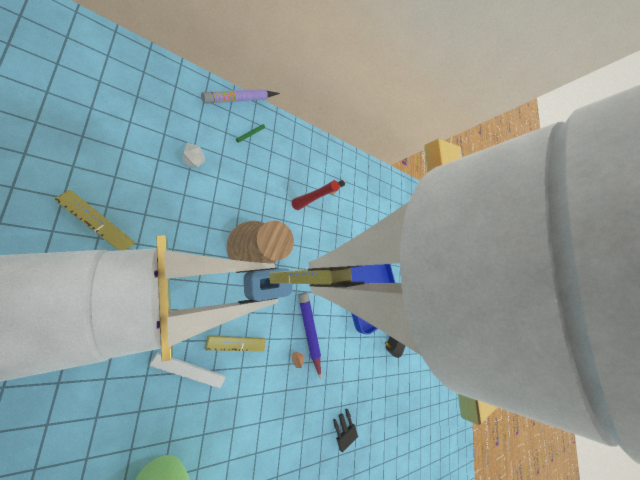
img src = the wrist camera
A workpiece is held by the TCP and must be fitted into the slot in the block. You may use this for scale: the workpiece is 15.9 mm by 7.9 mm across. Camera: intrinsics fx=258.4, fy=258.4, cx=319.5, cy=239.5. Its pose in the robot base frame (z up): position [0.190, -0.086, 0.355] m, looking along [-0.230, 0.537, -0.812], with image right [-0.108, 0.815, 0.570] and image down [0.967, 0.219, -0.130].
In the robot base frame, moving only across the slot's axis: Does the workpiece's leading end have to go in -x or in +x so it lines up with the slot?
+x

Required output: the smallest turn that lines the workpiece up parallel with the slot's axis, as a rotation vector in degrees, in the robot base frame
[1, 0, 0]

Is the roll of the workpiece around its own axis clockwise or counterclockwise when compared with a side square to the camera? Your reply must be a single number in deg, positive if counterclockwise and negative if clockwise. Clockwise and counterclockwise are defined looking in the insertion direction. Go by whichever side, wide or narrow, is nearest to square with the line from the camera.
5

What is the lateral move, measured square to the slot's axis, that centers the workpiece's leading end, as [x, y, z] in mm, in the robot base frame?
[4.8, 2.6, 0.0]

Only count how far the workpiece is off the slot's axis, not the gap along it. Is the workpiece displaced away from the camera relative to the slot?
No

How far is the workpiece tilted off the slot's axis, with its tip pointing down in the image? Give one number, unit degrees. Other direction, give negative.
0

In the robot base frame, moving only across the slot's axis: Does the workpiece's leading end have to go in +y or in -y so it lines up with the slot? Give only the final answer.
+y

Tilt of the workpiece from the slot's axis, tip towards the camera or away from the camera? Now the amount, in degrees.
towards, 1°
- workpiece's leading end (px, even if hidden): x=278, y=277
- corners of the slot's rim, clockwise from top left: x=259, y=279, x=278, y=276, x=279, y=287, x=260, y=290
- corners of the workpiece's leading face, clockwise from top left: x=269, y=274, x=286, y=272, x=287, y=279, x=270, y=282
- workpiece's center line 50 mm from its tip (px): x=316, y=276
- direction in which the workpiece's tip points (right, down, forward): [-0.58, 0.13, 0.80]
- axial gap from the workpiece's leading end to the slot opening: 20.3 mm
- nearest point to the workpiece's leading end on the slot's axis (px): x=280, y=283
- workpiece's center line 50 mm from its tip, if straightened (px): x=315, y=276
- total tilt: 1°
